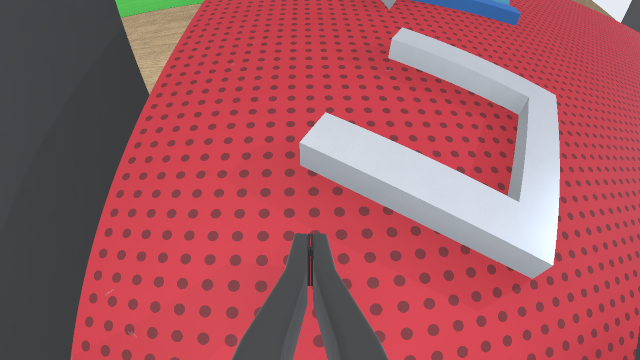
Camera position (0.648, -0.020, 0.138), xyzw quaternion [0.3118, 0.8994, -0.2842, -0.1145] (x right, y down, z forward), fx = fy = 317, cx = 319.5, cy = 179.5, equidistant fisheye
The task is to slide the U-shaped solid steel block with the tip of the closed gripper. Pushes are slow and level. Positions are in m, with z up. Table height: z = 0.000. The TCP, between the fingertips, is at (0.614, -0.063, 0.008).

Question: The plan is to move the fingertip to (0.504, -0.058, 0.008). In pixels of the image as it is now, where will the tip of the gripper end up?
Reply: (460, 147)

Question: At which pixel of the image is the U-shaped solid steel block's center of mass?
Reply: (482, 130)

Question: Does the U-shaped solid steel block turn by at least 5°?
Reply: No.

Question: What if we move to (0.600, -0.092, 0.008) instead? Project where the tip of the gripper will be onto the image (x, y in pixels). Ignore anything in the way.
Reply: (297, 192)
